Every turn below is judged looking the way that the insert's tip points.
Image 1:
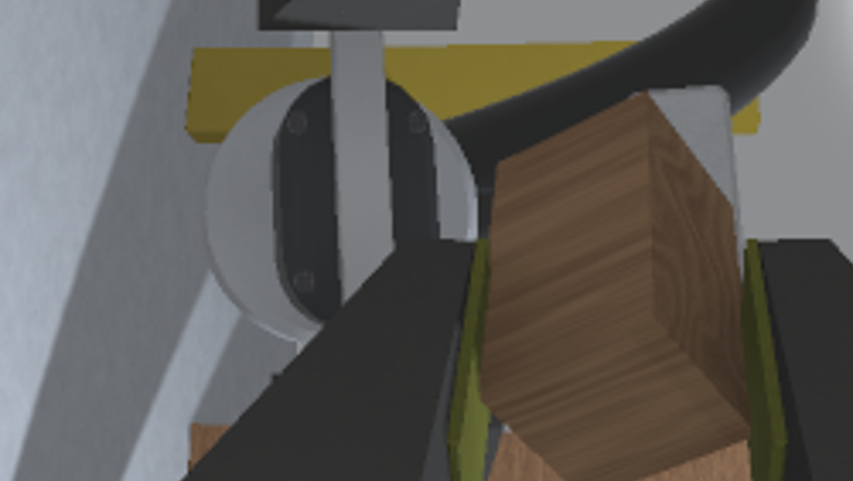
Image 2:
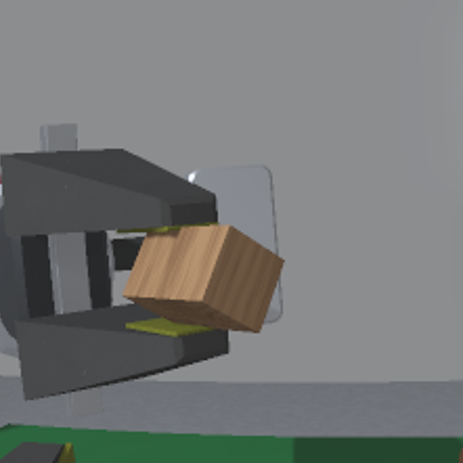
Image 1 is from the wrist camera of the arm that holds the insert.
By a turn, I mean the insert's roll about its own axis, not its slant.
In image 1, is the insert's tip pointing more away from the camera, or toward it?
away

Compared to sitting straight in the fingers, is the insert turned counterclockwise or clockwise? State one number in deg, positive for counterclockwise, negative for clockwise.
32
